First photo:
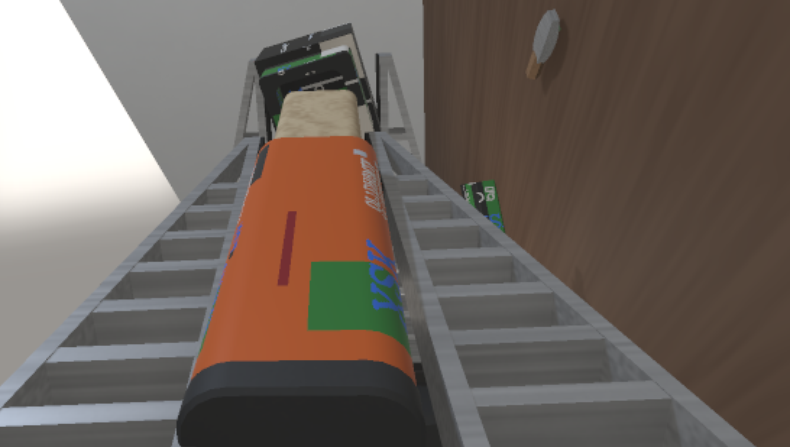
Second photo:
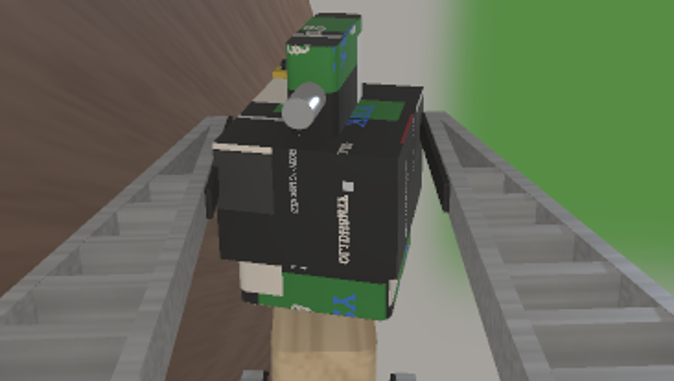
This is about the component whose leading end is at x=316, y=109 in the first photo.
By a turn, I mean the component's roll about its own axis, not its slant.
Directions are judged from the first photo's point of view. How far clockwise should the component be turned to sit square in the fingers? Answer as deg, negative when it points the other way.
+14
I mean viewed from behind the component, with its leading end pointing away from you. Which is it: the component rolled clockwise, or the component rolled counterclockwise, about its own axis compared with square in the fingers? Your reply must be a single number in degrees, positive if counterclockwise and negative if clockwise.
-14
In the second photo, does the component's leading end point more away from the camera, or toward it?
away
